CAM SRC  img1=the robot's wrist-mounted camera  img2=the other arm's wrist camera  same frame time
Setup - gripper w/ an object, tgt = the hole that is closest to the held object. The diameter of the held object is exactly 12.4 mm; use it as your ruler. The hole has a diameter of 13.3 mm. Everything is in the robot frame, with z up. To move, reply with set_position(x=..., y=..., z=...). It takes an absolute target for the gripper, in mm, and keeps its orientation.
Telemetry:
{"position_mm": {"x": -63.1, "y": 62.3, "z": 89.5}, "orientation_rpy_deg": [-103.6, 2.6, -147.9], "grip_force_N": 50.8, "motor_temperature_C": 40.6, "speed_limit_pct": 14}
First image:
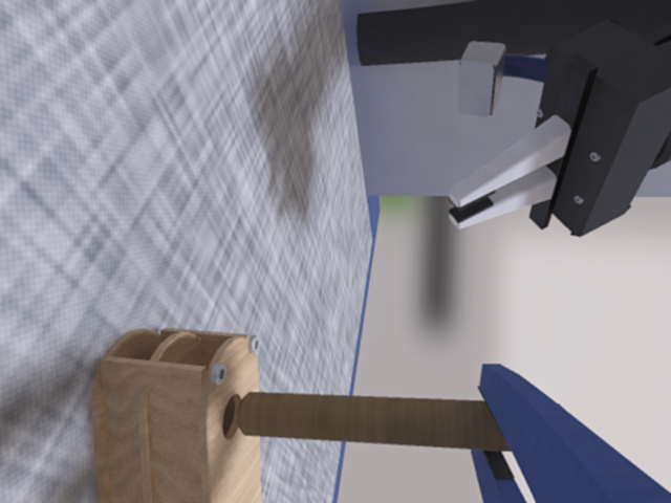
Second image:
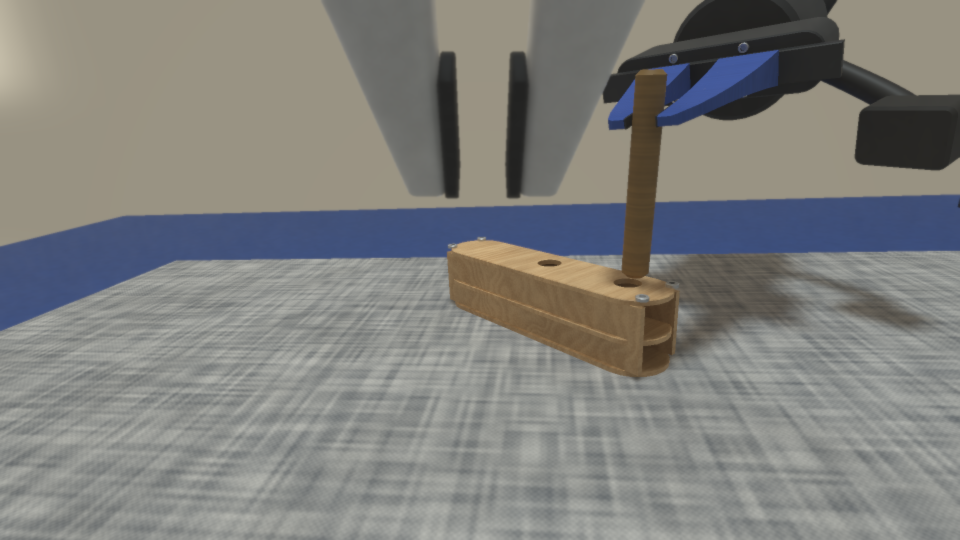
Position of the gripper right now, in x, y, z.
{"x": -63.1, "y": 62.3, "z": 89.5}
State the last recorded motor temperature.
40.6 C
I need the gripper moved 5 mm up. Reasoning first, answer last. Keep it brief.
Now at {"x": -63.1, "y": 62.3, "z": 89.5}
Move by {"x": 0.0, "y": 0.0, "z": 5.0}
x: -63.1 + 0.0 = -63.1
y: 62.3 + 0.0 = 62.3
z: 89.5 + 5.0 = 94.5
Final answer: set_position(x=-63.1, y=62.3, z=94.5)
